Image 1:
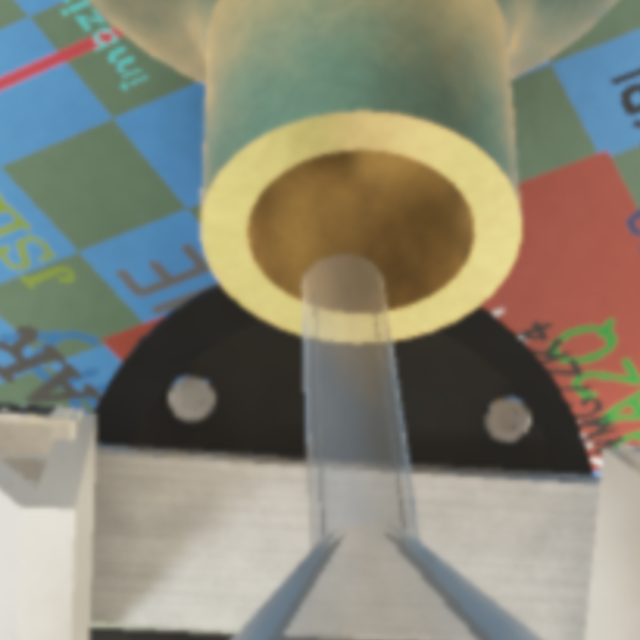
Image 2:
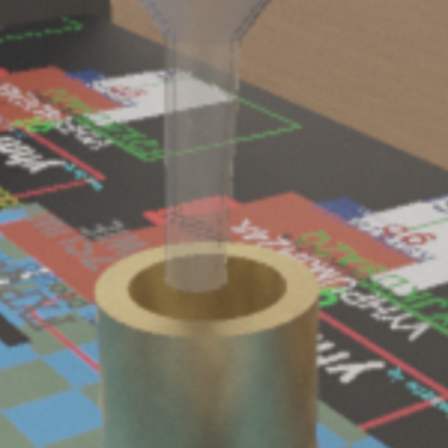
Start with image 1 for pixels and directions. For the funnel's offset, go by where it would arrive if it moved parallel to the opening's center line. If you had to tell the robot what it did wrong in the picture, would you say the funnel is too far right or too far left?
I'd say it's too far left.

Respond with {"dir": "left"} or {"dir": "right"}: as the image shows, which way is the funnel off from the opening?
{"dir": "left"}

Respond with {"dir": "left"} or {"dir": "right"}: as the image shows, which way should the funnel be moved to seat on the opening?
{"dir": "right"}

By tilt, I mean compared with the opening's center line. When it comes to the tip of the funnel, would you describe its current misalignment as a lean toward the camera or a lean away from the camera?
Away

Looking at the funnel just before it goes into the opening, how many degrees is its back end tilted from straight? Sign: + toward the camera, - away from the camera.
+3.5°

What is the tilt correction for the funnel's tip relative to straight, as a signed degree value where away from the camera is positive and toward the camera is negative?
-3.5°

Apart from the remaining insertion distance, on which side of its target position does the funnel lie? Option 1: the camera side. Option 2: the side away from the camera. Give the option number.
2

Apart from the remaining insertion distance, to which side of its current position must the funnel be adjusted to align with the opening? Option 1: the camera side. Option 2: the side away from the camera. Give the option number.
1

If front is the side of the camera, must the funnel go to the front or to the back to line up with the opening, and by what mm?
To the front, 2.8 mm.

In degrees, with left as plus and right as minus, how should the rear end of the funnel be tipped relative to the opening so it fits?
+3.1°
